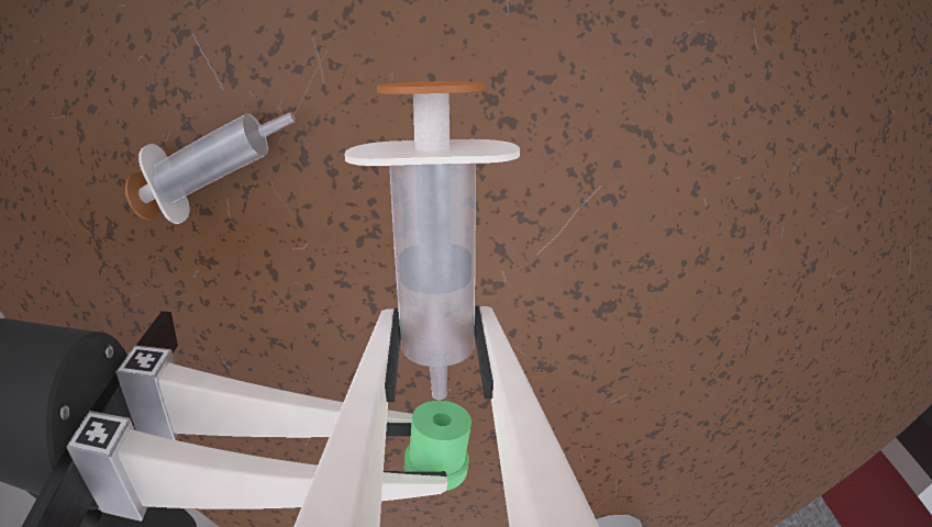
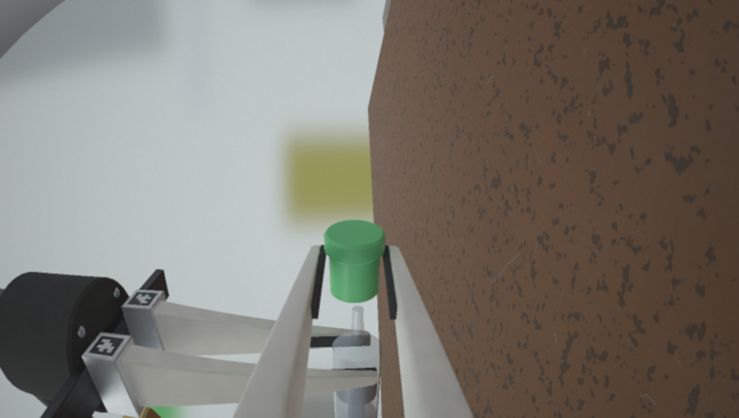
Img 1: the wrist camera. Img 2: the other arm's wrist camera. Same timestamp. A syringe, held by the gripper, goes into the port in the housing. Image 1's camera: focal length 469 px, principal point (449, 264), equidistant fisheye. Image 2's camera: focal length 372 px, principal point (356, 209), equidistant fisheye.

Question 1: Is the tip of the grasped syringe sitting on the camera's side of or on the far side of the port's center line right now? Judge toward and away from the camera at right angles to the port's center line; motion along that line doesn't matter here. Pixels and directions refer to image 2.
Camera's side
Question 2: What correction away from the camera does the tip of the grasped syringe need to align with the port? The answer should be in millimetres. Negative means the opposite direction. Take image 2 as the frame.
1
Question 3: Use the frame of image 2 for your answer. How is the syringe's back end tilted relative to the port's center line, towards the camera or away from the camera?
Towards
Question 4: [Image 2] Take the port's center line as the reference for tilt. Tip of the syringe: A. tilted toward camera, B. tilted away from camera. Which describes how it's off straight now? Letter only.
B
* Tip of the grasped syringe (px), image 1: (439, 395)
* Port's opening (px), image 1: (441, 419)
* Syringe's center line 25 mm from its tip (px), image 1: (437, 325)
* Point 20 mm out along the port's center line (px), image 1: (448, 368)
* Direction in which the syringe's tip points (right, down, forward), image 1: [0.01, 0.91, 0.42]
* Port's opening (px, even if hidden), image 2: (354, 288)
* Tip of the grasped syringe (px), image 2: (357, 308)
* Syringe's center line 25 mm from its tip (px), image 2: (357, 357)
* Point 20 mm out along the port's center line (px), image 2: (353, 327)
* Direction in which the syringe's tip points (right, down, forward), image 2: [0.01, -0.95, -0.30]
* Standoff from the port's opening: 9 mm
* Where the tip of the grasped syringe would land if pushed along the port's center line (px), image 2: (357, 290)
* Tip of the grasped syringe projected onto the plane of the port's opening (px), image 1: (436, 416)
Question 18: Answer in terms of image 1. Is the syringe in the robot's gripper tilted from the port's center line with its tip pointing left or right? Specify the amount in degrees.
6.5° right
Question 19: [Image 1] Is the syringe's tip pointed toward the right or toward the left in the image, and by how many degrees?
Toward the right, 6.5°
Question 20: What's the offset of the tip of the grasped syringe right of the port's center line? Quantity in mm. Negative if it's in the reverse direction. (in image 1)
-2
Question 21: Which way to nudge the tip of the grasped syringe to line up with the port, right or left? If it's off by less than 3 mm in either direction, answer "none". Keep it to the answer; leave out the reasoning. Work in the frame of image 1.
none
